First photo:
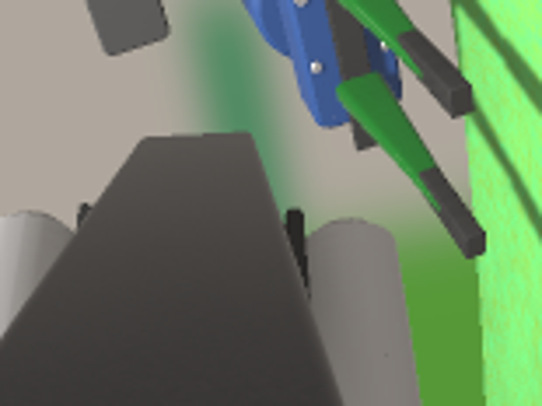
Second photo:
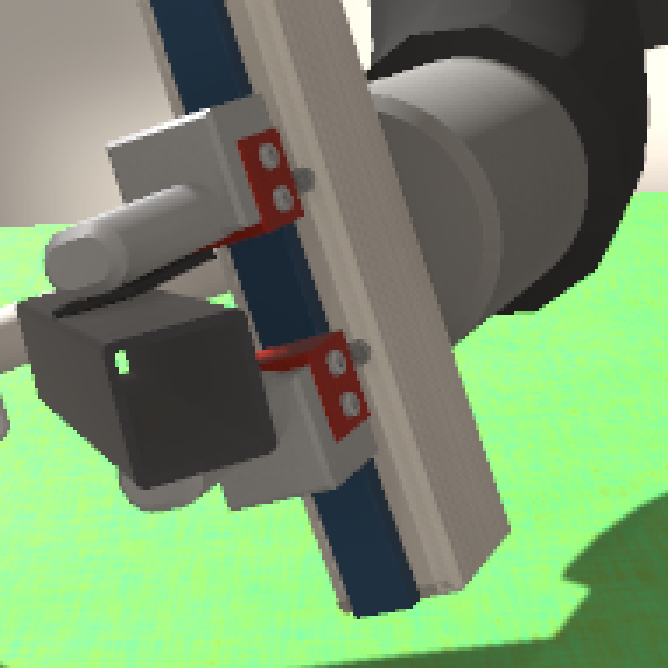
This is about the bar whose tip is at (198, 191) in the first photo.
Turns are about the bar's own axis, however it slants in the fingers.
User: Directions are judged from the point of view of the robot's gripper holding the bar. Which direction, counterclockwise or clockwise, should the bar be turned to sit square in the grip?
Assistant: Clockwise

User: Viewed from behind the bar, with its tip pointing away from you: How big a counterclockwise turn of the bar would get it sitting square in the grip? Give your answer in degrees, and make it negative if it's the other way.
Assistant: -5

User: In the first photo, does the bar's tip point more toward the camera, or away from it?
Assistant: Away

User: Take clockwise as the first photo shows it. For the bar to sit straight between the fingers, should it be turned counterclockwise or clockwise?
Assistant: Clockwise
